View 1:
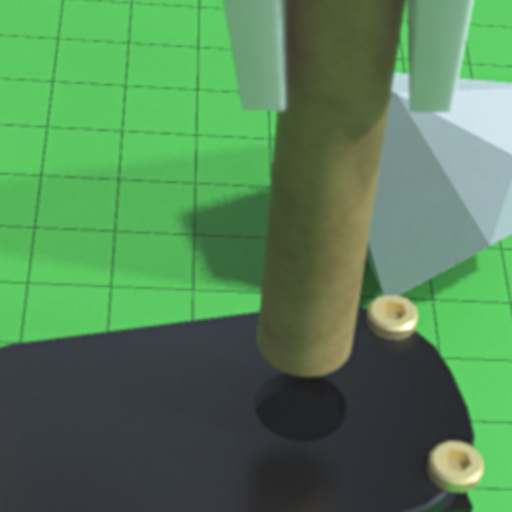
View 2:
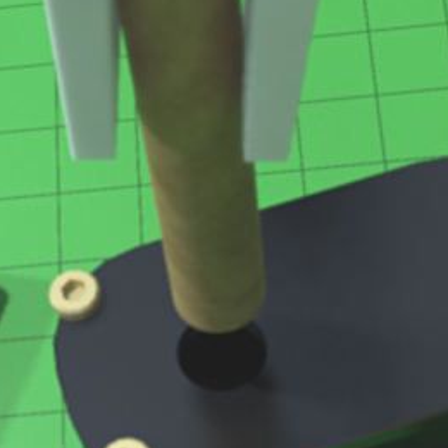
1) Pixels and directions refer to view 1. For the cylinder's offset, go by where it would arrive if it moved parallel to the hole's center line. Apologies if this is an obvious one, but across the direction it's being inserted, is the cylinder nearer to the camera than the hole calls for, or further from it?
nearer
